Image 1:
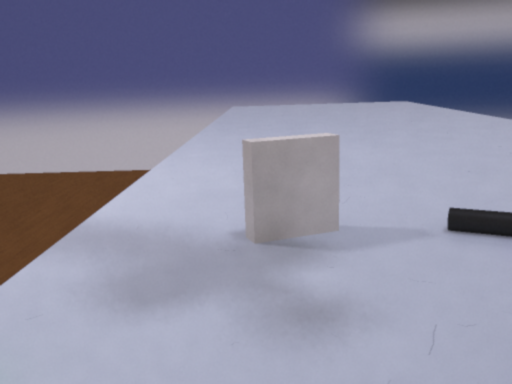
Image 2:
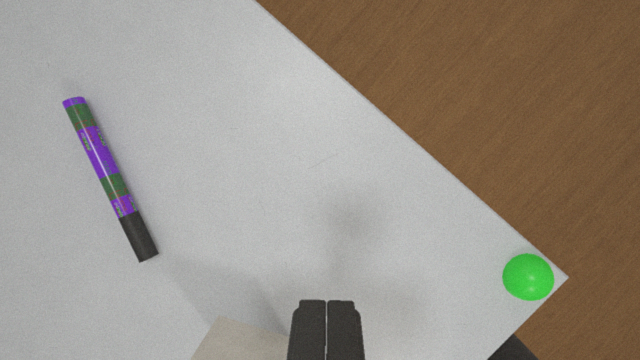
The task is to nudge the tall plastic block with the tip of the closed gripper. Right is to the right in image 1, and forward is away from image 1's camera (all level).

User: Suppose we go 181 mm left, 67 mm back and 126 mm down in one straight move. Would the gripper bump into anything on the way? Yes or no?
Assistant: No
